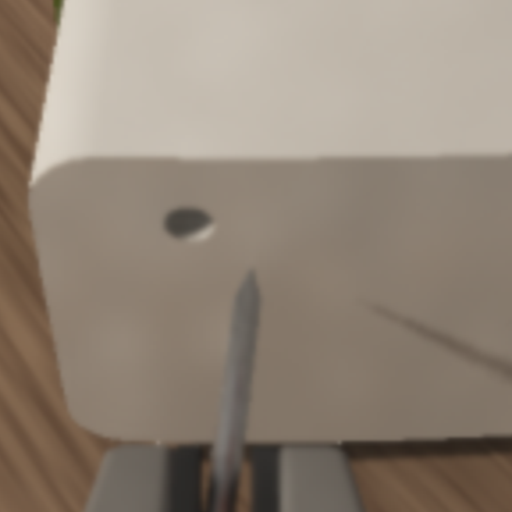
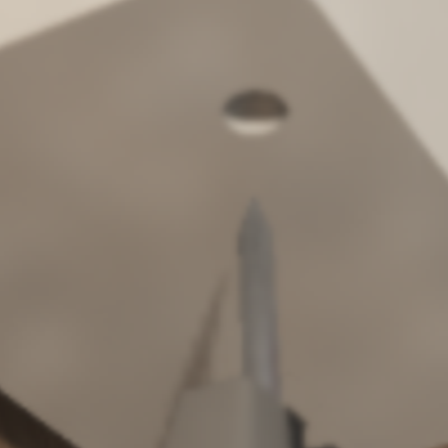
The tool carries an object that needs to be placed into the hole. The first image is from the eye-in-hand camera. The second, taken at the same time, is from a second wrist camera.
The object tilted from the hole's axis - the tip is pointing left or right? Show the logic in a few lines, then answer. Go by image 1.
Tip at [251, 269]
20 mm back along its center line: [229, 441]
If it were straight, that would be at [251, 447]
The difference has a component of 22.9 px left
At about 11.91 px/mm, that's 22.9 / 11.91 = 1.9 mm
Its rear end leans asin(1.9 / 20) = 5° that way, so its tip points right
So: Right
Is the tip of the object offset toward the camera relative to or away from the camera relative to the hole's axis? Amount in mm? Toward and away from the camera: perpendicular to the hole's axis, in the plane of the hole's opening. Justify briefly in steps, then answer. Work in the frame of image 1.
Image 1: tip at [251, 269], hole at [188, 224]
Image 2: tip at [254, 197], hole at [255, 111]
Let g be the gap along the axis, d the offset away from image 1's camera, and s the offset to the right in image 1
s ≈ 6.1 mm
In image 1 it looks 4.1 mm out along the axis: 0.75 g + 0.66 d - 0.02 s = 4.1
In image 2 it looks -0.4 mm across the axis (right is positive): -0.91 d + 0.42 s = -0.4
Solving: g = 2.8 mm, d = 3.3 mm
So: Away, 3.3 mm
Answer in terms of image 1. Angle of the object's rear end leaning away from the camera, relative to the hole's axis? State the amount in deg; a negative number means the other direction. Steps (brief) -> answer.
Tip at [251, 269]
20 mm back along its center line: [229, 441]
If it were straight, that would be at [251, 447]
The difference has a component of 5.3 px toward the camera
At about 5.97 px/mm, that's 5.3 / 5.97 = 0.9 mm
Its rear end leans asin(0.9 / 20) = 3° that way, so its tip points away from the camera
So: -3
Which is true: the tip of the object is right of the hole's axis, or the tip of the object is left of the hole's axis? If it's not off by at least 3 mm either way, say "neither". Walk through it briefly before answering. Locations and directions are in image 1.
Tip at [251, 269], hole at [188, 224]
Gap along the axis ≈ 2.7 mm
Pushed straight in, it lands at [251, 247]
Its miss has a component of 63.5 px right
Scale that way ≈ 10.46 px/mm
Offset = 63.5 / 10.46 = 6.1 mm
So: Right
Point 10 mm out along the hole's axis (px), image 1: [184, 307]
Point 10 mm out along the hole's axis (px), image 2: [260, 220]
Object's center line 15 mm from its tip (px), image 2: [260, 353]
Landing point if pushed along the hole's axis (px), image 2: [252, 169]
